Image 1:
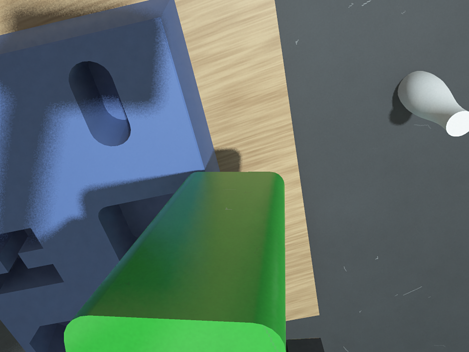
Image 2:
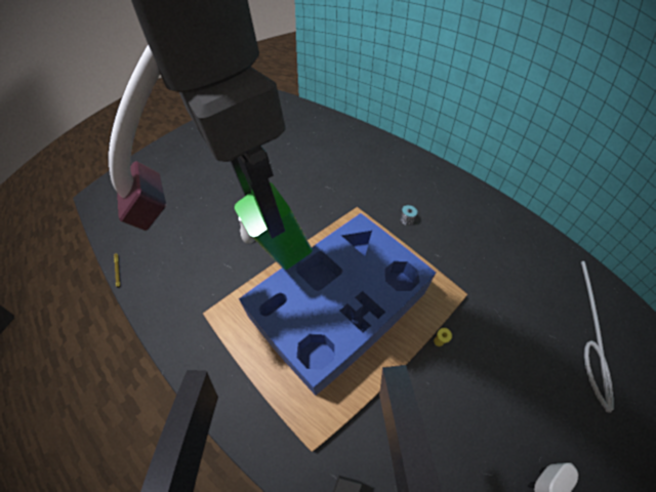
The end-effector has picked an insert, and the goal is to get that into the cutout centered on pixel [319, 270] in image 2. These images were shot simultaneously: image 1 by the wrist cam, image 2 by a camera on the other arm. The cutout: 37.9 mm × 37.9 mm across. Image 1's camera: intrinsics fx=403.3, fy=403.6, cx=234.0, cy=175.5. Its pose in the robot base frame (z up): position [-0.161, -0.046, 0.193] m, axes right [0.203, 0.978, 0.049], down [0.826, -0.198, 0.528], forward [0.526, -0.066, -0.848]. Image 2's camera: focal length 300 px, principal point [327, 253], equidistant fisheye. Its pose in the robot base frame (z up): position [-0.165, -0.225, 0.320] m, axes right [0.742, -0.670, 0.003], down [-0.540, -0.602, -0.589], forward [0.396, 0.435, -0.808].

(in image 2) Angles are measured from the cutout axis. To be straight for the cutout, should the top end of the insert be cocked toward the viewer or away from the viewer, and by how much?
Away from the viewer, 15°
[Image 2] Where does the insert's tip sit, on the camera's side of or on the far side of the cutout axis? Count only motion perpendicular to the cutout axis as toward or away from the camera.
far side
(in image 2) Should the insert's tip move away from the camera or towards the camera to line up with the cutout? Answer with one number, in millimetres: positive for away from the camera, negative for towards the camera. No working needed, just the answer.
-25.0
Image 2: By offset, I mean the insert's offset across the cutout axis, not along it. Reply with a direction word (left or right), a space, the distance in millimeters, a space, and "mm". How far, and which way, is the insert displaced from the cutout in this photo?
left 27.6 mm
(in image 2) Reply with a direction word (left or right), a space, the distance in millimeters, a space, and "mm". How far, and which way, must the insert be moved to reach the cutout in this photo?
right 27.6 mm
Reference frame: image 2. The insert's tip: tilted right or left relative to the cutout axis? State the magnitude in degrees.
right, 11°
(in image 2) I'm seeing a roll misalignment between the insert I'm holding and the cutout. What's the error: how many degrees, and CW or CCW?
9° CW
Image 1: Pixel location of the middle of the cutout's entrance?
[154, 235]
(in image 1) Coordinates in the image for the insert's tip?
[235, 218]
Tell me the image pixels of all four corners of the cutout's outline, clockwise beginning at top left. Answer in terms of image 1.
[93, 209], [185, 190], [208, 259], [126, 275]
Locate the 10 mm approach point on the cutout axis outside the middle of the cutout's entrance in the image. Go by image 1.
[151, 251]
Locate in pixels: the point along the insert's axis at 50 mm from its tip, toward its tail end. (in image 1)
[214, 289]
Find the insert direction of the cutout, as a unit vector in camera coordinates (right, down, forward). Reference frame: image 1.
[-0.05, -0.53, 0.85]
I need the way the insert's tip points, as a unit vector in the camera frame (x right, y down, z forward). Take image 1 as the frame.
[0.12, -0.28, 0.95]
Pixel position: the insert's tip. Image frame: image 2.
[290, 247]
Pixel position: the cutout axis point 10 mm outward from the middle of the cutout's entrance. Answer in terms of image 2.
[318, 264]
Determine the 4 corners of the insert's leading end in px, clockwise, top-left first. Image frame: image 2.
[267, 244], [295, 225], [314, 251], [284, 271]
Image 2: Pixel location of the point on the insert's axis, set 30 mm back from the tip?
[282, 236]
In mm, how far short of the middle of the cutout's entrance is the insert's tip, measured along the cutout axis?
10.0 mm
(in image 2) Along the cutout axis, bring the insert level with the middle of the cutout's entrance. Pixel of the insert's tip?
[291, 253]
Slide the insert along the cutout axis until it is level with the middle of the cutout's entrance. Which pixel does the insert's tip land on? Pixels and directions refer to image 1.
[234, 203]
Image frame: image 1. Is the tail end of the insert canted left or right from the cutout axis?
left
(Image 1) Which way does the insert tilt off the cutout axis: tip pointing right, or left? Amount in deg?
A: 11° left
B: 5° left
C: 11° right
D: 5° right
C
